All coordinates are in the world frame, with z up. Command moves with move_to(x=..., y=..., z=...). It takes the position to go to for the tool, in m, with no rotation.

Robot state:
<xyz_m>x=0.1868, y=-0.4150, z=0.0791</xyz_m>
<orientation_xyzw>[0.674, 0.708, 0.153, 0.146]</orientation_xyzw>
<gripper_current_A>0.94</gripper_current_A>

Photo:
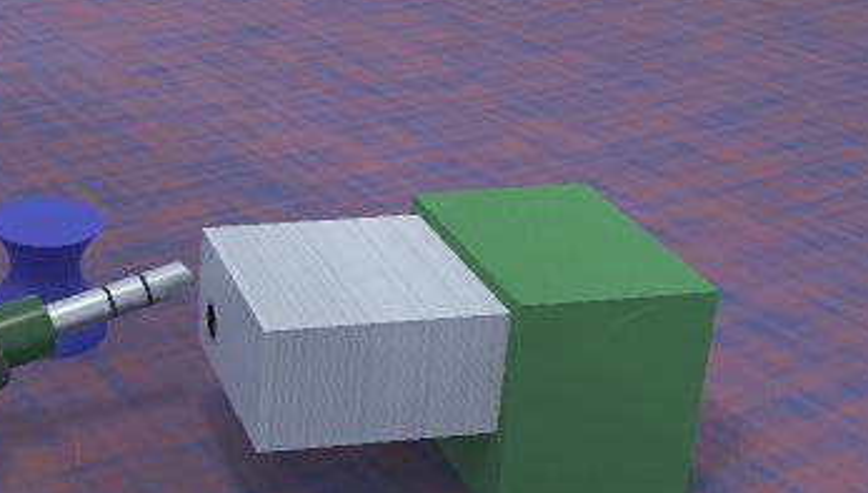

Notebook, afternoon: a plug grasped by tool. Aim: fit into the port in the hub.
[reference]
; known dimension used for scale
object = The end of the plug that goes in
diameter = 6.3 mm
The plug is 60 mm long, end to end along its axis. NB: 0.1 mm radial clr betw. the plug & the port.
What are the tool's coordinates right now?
x=0.1868, y=-0.4150, z=0.0791
